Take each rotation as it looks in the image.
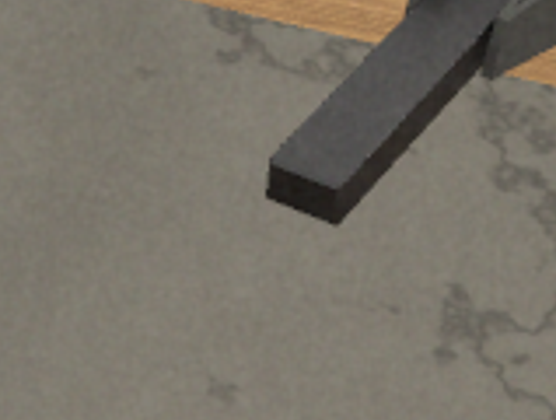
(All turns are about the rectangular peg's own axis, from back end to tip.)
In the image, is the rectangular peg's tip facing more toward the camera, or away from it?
Toward
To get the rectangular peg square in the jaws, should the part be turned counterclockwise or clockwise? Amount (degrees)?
Clockwise, 6 degrees
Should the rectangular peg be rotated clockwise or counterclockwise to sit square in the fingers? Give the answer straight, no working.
Clockwise
